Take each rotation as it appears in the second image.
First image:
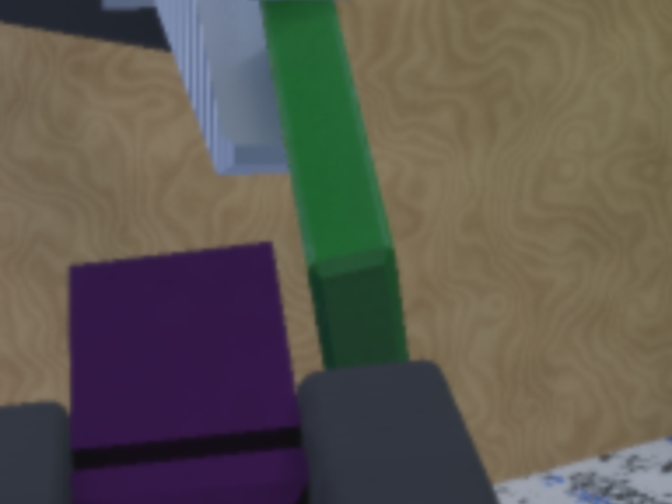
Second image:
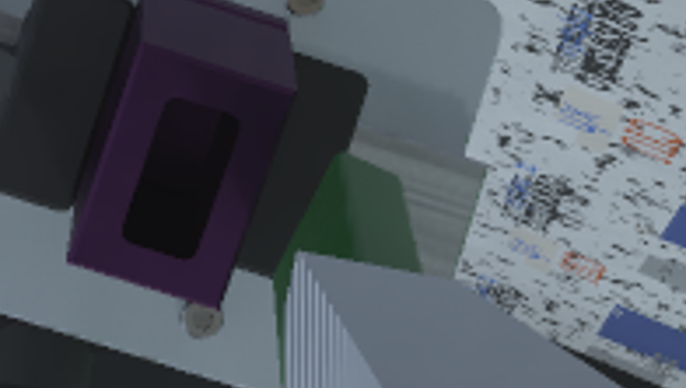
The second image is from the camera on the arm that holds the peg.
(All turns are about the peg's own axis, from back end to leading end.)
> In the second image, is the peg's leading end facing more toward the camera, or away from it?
away
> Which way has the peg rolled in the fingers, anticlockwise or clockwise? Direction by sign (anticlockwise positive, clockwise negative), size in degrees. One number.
-14
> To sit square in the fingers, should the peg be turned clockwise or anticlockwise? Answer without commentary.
anticlockwise
